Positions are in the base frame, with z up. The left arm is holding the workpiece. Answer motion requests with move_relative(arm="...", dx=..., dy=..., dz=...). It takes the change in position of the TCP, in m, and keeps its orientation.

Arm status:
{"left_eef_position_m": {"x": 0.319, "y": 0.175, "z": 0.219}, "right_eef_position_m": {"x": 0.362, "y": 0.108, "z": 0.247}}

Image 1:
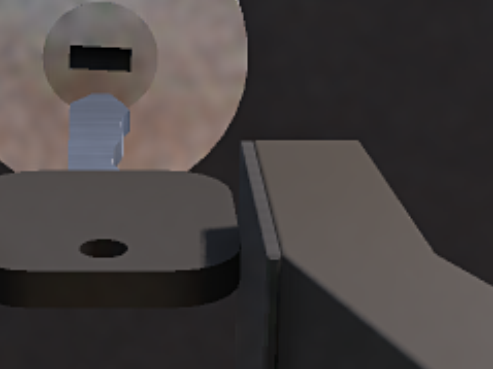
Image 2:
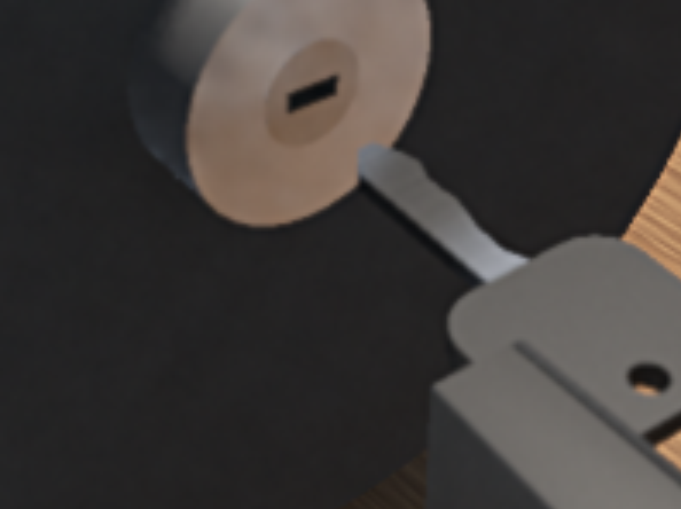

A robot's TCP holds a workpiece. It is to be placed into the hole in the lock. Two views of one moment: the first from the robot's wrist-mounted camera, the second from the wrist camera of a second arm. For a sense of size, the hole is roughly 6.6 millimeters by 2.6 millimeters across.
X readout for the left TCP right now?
0.319 m
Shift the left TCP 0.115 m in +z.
move_relative(arm="left", dx=0.000, dy=0.000, dz=0.115)
